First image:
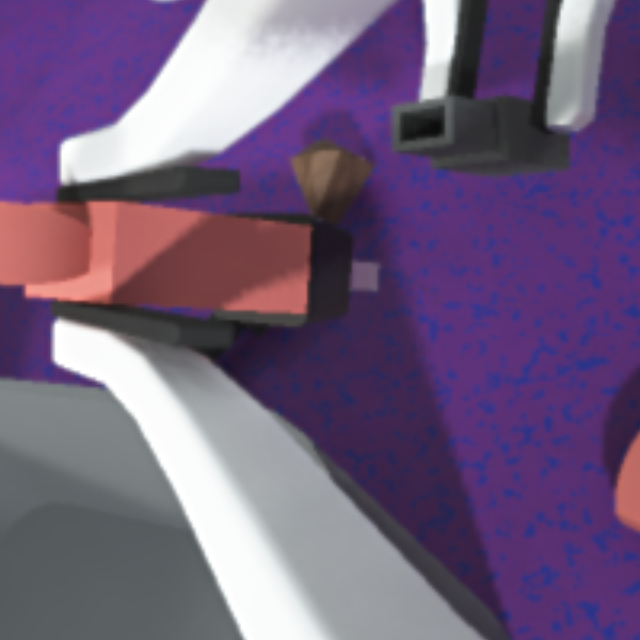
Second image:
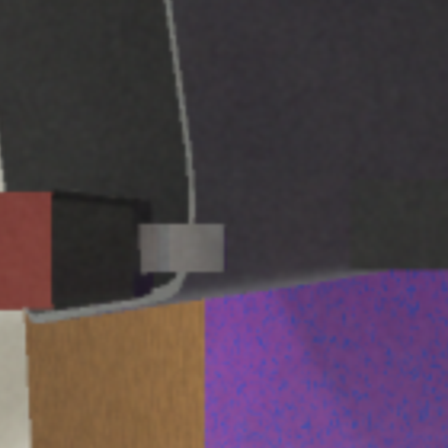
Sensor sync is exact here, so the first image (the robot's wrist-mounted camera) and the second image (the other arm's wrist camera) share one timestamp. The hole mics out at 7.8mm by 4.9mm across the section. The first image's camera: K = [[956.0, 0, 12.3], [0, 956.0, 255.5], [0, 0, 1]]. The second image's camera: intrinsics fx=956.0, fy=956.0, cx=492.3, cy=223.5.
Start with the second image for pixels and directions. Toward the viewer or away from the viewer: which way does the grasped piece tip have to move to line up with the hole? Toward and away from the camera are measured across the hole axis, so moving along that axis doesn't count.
toward
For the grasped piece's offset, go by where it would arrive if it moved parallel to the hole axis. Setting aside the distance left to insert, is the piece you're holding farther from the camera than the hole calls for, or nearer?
Farther
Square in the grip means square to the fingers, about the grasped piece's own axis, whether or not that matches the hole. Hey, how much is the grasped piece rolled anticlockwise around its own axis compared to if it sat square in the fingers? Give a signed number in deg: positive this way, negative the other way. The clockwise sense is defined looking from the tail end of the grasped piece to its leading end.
0
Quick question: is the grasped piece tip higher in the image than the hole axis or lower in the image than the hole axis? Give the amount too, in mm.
lower, 3 mm
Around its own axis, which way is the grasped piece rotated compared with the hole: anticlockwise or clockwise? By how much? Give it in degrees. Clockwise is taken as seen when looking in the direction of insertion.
clockwise, 3 degrees
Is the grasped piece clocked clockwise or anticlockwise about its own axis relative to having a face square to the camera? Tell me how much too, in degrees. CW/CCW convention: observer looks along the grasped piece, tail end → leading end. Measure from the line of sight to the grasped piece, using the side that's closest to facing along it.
Can't tell exactly from this view: probably between 12 degrees clockwise and 20 degrees anticlockwise. I'd look again from closer, or from another side.
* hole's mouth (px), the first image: [421, 124]
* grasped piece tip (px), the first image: [358, 276]
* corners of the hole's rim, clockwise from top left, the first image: [400, 113], [444, 105], [444, 135], [400, 142]
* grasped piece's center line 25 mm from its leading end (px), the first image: [243, 266]
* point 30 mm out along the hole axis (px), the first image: [302, 102]
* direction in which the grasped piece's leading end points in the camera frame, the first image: [0.82, 0.07, 0.57]
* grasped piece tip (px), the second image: [225, 247]
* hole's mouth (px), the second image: [352, 226]
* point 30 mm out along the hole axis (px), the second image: [94, 229]
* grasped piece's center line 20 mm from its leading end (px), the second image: [80, 248]
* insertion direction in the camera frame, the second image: [1.00, -0.01, 0.10]
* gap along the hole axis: 19 mm
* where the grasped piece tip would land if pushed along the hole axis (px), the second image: [360, 245]
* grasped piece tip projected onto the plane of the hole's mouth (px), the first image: [432, 278]
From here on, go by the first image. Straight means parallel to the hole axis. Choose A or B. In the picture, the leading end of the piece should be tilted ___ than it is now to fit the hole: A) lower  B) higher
B
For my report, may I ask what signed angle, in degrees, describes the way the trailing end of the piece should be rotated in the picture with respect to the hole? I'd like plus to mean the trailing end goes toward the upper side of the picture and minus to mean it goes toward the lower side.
-2°
